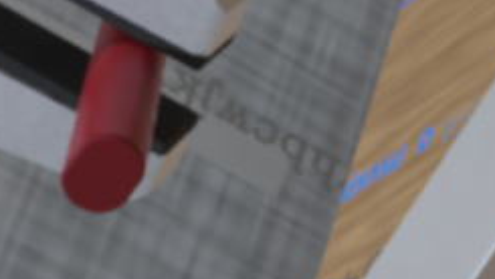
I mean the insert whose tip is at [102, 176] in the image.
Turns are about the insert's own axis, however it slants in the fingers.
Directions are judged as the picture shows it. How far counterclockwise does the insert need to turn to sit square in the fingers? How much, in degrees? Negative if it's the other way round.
12
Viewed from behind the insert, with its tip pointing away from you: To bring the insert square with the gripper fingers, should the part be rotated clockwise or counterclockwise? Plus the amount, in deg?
12° clockwise
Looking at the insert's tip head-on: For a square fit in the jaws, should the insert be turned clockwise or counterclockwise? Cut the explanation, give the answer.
Counterclockwise
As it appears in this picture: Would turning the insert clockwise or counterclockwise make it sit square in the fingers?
Counterclockwise
